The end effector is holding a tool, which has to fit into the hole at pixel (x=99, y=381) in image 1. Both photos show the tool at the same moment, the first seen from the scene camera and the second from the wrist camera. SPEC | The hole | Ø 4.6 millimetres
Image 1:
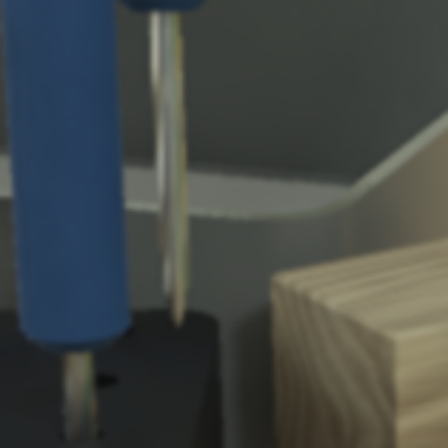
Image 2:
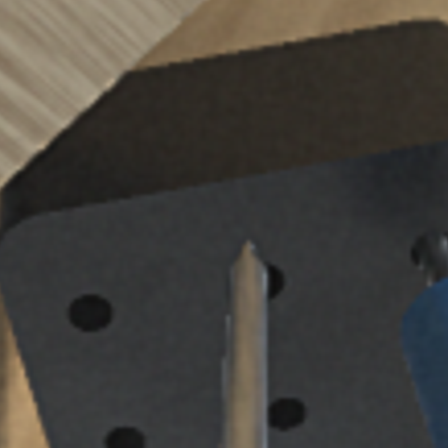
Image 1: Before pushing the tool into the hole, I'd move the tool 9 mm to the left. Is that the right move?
No. Tilt the tool's tail end 7° nearer to the camera, pivoting on its leading end. Then make that move, and push it straight in.
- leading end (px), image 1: (177, 325)
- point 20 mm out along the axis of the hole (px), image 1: (90, 211)
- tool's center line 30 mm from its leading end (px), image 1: (166, 58)
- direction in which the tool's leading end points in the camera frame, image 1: [0.02, 0.97, 0.23]
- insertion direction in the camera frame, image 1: [0.01, 0.94, 0.35]
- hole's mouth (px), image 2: (262, 282)
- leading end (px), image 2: (248, 243)
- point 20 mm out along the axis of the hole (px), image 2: (288, 414)
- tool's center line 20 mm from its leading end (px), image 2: (244, 388)
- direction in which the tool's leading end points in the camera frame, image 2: [0.00, -0.49, 0.87]
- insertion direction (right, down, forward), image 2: [-0.12, -0.46, 0.88]
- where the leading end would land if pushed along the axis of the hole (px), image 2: (241, 206)
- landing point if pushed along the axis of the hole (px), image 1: (179, 378)
